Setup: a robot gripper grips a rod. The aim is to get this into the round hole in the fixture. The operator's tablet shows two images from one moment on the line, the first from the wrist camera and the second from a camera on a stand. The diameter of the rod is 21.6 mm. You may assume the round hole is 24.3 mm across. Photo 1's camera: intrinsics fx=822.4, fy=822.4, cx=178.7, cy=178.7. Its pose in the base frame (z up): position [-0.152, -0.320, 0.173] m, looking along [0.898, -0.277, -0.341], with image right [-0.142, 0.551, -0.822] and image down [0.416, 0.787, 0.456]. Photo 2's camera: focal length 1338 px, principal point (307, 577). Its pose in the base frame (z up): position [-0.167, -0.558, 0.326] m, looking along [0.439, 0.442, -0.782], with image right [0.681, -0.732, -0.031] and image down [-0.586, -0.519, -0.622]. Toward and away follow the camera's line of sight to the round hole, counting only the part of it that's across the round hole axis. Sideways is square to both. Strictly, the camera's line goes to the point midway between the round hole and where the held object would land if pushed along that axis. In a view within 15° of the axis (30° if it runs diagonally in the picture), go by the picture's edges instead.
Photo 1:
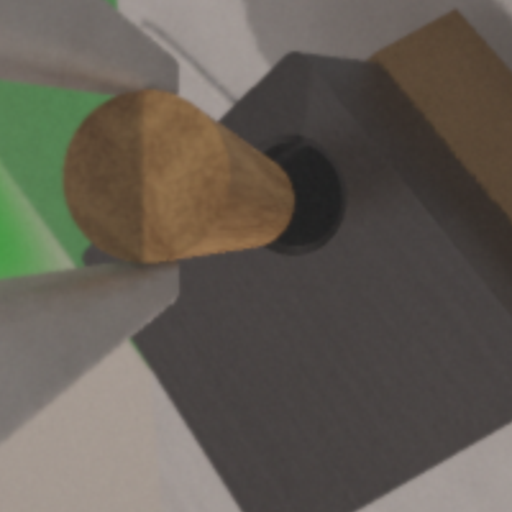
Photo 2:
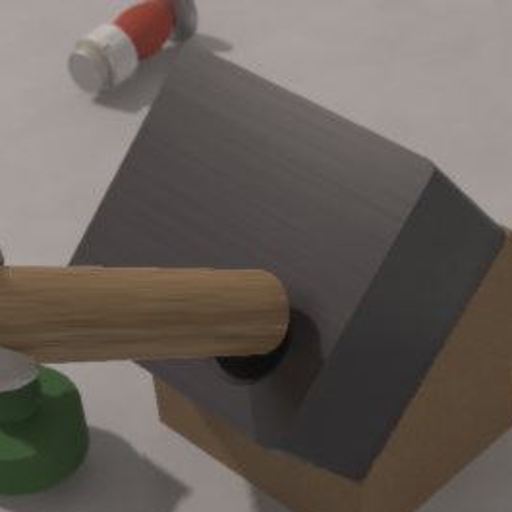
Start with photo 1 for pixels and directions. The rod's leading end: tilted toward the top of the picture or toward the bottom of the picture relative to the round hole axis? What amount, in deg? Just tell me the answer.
down, 4°
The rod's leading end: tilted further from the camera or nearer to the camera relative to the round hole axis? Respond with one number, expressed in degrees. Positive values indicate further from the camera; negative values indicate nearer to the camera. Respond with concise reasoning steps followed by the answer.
Leading end at (246, 200)
50 mm back along its center line: (205, 190)
If it were straight, that would be at (117, 228)
The difference has a component of 83.1 px nearer to the camera
At about 4.73 px/mm, that's 83.1 / 4.73 = 17.6 mm
Its back end leans asin(17.6 / 50) = 21° that way, so its leading end points further from the camera
Answer: 21
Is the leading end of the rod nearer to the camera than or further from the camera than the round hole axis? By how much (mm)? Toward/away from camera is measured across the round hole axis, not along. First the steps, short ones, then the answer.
Photo 1: leading end at (246, 200), round hole at (288, 195)
Photo 2: leading end at (259, 312), round hole at (247, 333)
Let g be the gap along the axis, d the offset away from photo 1's camera, and s the offset downward in photo 1
s ≈ -0.8 mm
In photo 1 it looks 9.6 mm out along the axis: 0.43 g + 0.9 d = 9.6
In photo 2 it looks -0.4 mm out along the axis: 0.56 g - 0.42 d + 0.71 s = -0.4
Solving: g = 6.1 mm, d = 7.7 mm
Answer: further, 7.7 mm
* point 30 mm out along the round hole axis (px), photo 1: (225, 209)
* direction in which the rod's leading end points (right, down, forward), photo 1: [0.22, 0.06, 0.97]
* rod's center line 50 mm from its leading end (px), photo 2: (107, 314)
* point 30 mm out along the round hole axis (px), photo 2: (185, 302)
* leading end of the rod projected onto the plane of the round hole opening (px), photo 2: (270, 318)
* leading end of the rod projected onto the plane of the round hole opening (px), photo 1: (258, 198)
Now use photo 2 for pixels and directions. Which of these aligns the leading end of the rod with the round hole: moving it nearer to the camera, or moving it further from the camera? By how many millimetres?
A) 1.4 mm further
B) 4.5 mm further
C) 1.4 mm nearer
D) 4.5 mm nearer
B
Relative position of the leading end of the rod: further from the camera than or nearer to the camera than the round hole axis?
nearer
